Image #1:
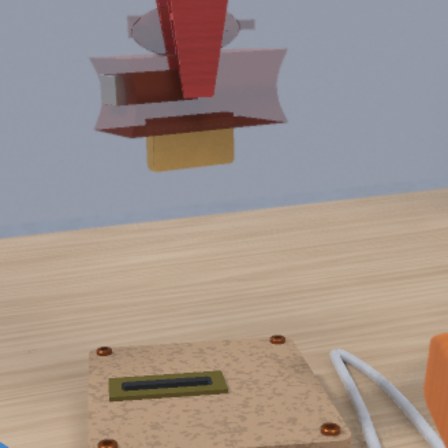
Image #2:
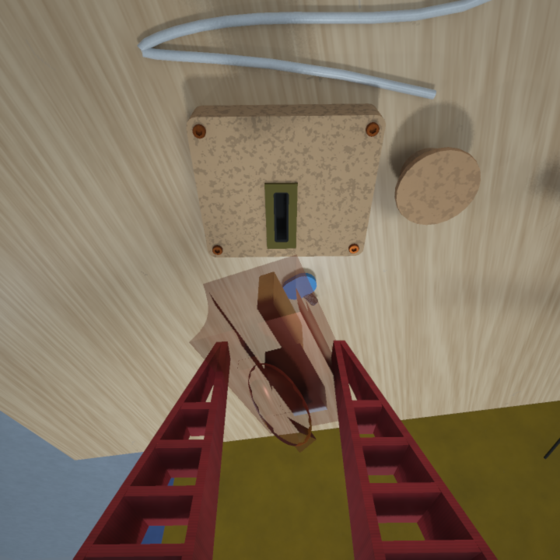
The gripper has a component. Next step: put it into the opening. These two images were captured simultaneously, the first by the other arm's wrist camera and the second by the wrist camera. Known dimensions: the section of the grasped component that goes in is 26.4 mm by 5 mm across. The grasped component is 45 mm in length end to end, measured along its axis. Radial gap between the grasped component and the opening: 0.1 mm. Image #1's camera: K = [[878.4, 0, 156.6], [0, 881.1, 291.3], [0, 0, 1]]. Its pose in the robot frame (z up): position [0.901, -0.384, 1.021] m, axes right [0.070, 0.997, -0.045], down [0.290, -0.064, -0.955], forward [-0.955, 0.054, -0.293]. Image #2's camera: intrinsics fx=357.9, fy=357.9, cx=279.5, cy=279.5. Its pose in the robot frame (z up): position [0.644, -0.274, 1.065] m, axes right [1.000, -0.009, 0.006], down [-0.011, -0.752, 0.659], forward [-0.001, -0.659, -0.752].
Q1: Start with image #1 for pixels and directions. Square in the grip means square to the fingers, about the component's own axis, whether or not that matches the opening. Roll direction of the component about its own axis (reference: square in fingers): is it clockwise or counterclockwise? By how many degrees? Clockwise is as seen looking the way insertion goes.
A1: counterclockwise, 21.2°

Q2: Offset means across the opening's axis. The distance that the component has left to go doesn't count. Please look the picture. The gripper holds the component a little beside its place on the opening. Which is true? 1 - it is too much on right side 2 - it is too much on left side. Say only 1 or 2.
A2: 1

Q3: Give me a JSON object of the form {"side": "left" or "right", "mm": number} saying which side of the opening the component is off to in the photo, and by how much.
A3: {"side": "right", "mm": 10.1}

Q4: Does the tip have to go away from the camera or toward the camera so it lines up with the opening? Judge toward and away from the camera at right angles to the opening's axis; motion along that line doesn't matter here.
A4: toward

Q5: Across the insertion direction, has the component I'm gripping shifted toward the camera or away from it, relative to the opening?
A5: It has shifted away from the camera.

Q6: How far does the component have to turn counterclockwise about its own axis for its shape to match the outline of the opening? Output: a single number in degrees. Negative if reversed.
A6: -21.2

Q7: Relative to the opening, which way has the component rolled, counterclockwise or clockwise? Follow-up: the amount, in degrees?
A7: counterclockwise, 21.2°
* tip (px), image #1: [191, 166]
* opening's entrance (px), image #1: [166, 383]
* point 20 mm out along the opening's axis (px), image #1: [164, 323]
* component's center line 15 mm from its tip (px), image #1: [189, 114]
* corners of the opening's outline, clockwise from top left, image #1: [124, 383], [207, 377], [209, 383], [125, 389]
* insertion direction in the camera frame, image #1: [0.05, 0.96, 0.29]
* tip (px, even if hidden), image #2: [281, 300]
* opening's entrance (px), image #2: [281, 218]
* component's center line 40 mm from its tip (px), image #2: [282, 412]
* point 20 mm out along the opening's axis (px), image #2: [281, 242]
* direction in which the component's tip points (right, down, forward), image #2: [0.00, -0.66, 0.75]
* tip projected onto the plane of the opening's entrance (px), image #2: [280, 200]
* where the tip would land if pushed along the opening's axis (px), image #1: [198, 380]

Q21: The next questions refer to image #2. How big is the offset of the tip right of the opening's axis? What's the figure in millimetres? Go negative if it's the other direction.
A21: -0.3
